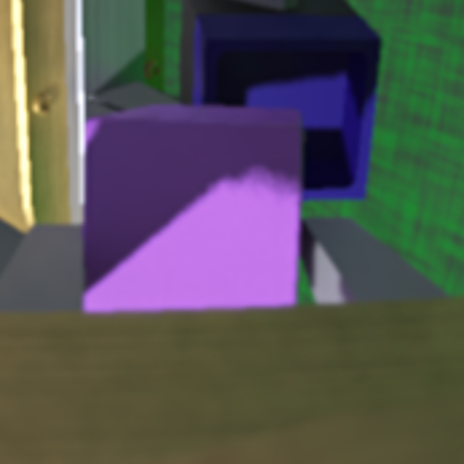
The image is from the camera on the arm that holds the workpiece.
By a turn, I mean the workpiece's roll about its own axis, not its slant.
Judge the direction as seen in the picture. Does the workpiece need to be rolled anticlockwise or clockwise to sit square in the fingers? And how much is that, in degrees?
anticlockwise, 2°
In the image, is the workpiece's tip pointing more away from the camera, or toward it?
away
